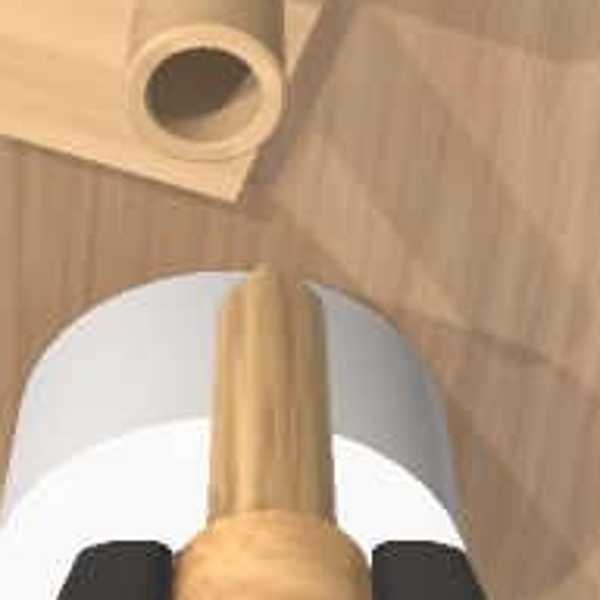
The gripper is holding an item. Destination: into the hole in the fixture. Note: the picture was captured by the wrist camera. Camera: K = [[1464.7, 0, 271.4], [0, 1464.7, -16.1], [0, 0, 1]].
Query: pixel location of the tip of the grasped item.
[271, 275]

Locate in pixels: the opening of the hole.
[204, 98]

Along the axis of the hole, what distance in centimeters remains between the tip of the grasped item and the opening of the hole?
0.58 cm

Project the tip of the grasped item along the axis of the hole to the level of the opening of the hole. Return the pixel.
[270, 224]

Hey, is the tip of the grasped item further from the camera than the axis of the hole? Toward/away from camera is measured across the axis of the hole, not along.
yes

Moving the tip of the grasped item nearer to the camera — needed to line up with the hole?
yes

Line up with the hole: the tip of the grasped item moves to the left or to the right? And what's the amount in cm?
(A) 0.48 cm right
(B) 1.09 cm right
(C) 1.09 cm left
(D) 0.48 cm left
D
